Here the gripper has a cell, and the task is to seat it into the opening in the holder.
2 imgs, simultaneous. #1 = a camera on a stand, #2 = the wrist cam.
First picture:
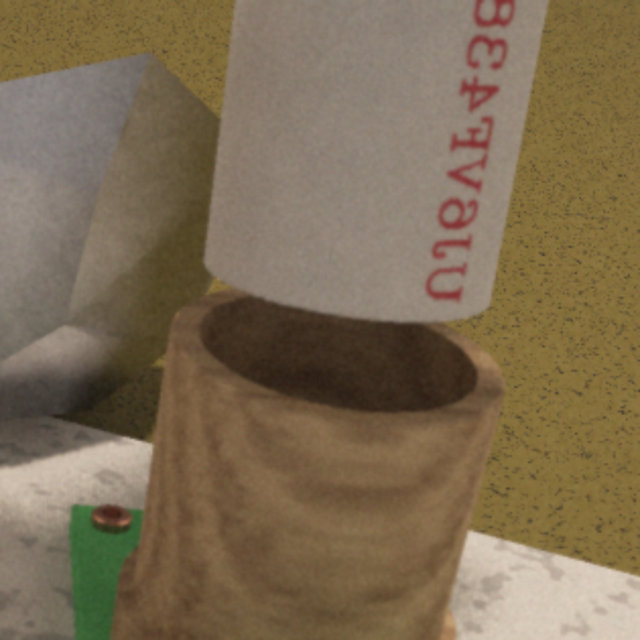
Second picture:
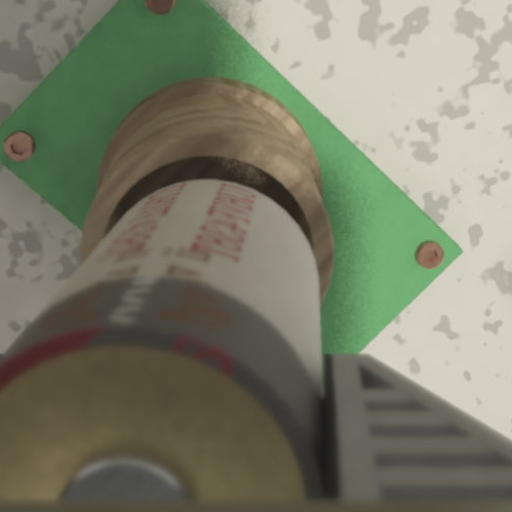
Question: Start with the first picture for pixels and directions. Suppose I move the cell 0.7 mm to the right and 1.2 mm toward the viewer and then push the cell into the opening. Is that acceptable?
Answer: No. That move goes the wrong way. Tilt the cell's tail end 2° to the right and 7° toward the viewer, pivoting on its tip. Shift the cell 0.7 mm to the right and 1.2 mm away from the viewer. Then guide it straight in.
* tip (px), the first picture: [346, 283]
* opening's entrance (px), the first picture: [339, 349]
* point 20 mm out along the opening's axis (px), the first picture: [372, 185]
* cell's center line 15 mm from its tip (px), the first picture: [367, 150]
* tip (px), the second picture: [208, 287]
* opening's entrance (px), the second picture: [208, 258]
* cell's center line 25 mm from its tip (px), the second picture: [185, 351]
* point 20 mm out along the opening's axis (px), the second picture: [207, 309]
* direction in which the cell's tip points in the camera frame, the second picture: [0.00, -0.15, 0.99]
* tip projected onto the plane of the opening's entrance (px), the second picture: [209, 266]
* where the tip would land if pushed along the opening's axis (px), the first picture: [332, 352]
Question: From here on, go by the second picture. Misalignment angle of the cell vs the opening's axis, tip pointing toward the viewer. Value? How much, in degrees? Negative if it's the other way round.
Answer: -4
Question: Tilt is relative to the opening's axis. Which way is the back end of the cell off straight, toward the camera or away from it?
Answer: Toward the camera, by 4°.
